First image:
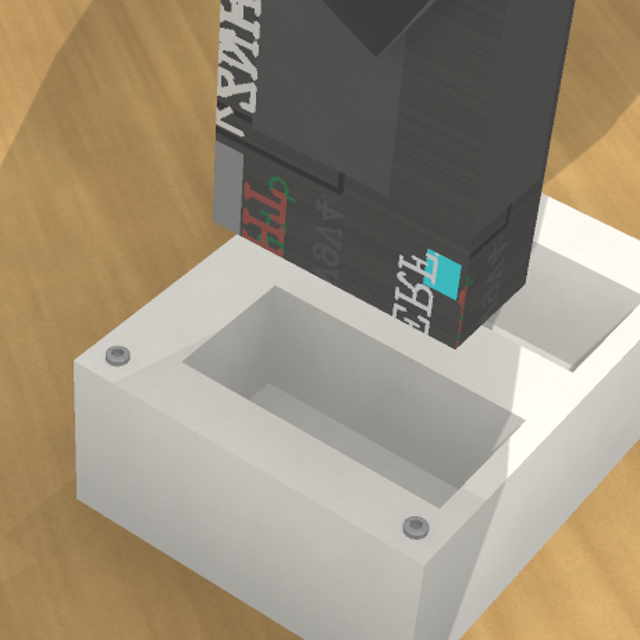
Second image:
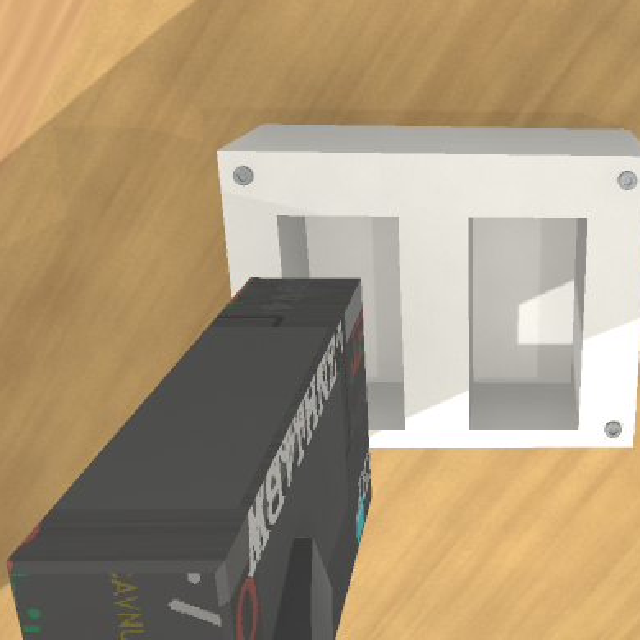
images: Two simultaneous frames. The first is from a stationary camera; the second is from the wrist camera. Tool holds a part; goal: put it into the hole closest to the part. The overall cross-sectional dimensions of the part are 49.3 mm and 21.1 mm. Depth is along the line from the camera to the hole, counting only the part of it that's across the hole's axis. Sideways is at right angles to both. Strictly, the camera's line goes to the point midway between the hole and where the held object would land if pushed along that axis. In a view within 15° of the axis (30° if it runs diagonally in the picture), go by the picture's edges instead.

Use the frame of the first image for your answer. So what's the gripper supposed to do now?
It's lined up and straight, so slide it straight in.
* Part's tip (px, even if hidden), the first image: [367, 256]
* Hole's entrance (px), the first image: [353, 390]
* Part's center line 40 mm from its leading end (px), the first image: [388, 56]
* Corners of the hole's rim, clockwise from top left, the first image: [181, 361], [275, 285], [526, 420], [439, 508]
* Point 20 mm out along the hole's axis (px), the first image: [361, 306]
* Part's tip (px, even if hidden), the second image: [314, 390]
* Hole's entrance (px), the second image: [344, 327]
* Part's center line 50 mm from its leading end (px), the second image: [237, 558]
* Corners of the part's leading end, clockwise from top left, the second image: [256, 280], [357, 280], [368, 491], [275, 491]
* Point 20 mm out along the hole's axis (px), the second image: [326, 365]
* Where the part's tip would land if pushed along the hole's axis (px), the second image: [344, 327]
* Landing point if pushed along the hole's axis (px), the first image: [353, 391]
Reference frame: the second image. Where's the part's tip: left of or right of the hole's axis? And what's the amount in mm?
0.0 mm
